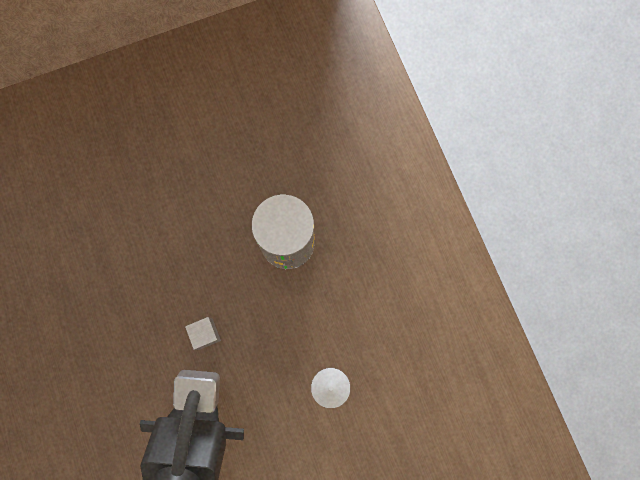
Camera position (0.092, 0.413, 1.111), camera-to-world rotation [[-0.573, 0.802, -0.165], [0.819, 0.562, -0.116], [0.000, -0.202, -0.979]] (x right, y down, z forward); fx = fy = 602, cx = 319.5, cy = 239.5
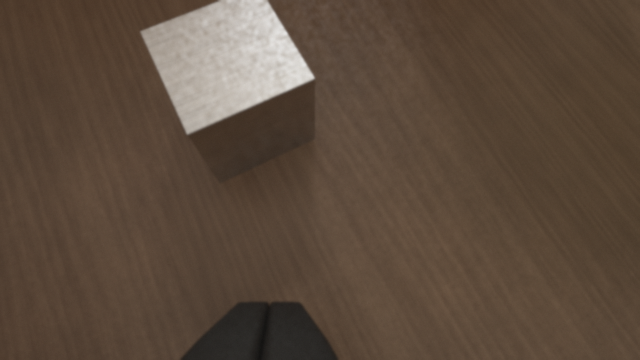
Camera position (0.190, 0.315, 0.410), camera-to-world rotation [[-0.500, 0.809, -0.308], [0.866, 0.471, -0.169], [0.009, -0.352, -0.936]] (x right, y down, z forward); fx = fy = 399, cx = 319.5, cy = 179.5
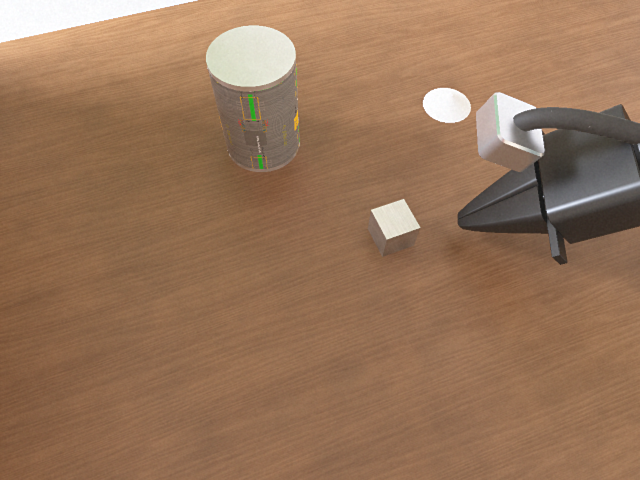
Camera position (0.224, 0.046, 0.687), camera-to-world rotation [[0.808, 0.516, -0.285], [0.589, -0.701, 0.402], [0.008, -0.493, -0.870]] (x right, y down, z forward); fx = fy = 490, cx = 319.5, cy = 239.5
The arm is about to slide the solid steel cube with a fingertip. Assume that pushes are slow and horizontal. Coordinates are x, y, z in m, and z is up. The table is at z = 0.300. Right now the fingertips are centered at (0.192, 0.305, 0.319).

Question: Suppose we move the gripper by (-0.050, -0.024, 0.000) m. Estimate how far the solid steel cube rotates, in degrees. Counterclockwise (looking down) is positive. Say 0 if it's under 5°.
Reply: 24

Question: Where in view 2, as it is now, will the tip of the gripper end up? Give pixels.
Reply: (296, 93)

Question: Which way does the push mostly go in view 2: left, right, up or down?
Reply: up

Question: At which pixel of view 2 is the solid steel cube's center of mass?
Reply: (237, 91)
